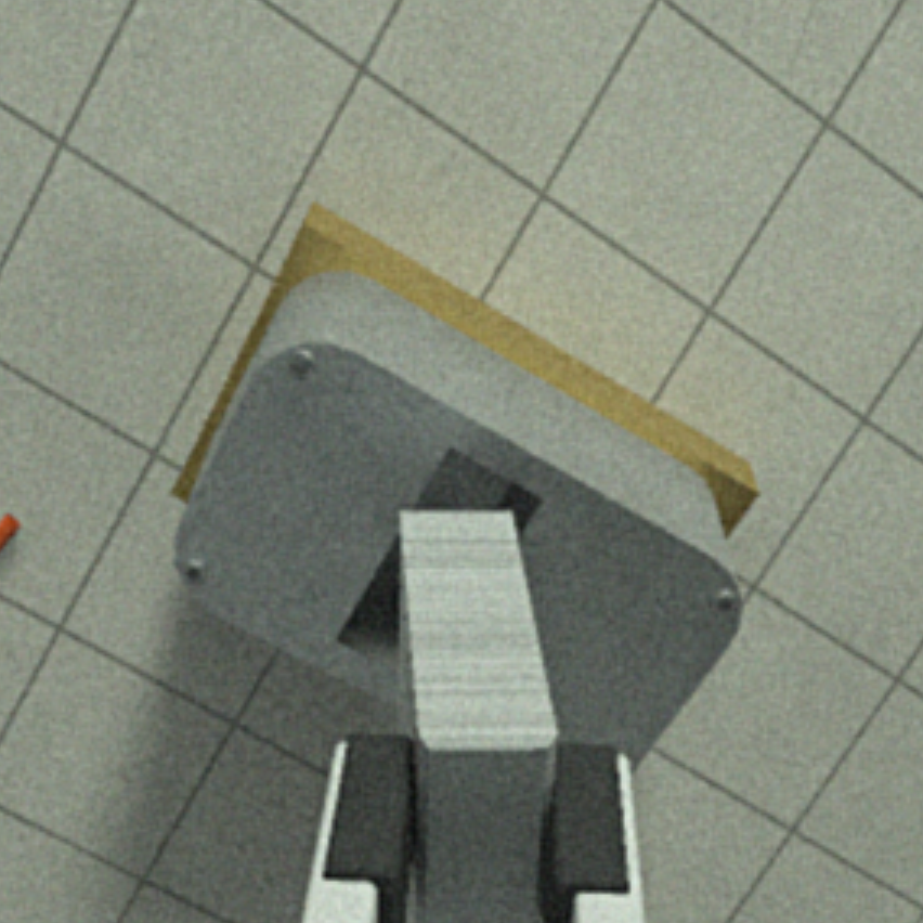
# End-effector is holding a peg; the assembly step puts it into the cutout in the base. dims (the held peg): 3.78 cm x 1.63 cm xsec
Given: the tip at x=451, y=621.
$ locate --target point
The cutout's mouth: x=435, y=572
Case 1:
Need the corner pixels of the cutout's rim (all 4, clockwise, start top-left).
x=450, y=446, x=543, y=499, x=422, y=686, x=334, y=640
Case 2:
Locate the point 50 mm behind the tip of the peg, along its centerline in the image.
x=475, y=814
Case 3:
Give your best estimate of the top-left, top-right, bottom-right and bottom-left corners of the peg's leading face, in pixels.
x=408, y=515, x=502, y=515, x=491, y=716, x=405, y=717
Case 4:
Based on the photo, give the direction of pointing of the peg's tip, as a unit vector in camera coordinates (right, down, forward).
[-0.06, -0.63, 0.78]
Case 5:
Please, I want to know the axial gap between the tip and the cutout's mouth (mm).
10 mm
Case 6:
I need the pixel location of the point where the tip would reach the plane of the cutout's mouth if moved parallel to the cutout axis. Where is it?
x=453, y=591
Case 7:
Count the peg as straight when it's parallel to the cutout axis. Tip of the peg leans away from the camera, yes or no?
No
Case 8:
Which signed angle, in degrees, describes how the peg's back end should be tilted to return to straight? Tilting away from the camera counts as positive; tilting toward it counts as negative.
-2°
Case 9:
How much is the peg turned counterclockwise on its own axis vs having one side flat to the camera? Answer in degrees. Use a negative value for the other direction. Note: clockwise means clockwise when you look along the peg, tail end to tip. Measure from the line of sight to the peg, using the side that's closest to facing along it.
-8
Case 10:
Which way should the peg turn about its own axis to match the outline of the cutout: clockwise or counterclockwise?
Clockwise
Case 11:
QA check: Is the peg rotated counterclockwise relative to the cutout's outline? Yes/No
Yes
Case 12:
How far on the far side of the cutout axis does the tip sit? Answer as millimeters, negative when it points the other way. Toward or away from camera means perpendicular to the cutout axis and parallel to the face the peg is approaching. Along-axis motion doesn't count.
3
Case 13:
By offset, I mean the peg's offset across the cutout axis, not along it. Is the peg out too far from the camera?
Yes
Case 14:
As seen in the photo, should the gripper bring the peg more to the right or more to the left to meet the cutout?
It should bring it more to the left.
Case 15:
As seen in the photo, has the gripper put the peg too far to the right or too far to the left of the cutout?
It has put it too far to the right.
